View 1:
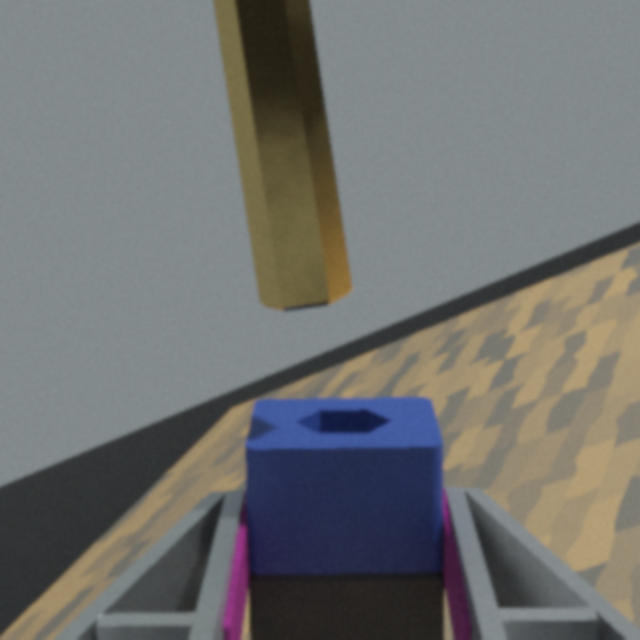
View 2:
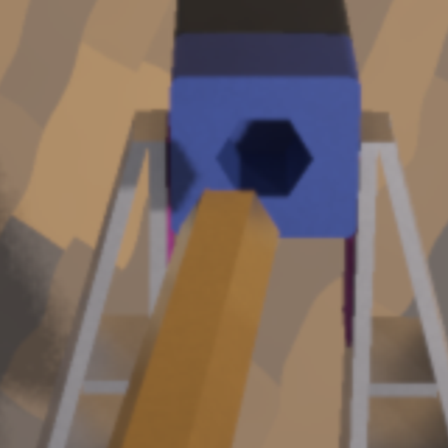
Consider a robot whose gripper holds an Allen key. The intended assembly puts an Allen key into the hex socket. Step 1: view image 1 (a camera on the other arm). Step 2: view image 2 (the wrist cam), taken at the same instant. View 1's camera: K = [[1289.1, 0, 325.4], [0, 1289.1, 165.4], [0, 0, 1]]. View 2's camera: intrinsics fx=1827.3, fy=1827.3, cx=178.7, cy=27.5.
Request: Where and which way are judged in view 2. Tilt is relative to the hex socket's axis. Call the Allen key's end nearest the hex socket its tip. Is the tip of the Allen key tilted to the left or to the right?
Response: The tip is tilted to the right.
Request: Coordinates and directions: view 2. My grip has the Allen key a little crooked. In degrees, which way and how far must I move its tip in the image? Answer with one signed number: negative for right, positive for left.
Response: 7°
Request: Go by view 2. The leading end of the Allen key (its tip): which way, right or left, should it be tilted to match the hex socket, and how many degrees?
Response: Left, 7°
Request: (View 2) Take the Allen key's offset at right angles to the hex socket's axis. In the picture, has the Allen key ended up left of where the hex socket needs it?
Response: Yes
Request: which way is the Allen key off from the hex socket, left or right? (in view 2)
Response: left
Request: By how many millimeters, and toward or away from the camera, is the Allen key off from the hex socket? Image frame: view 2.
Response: 1.2 mm away from the camera.
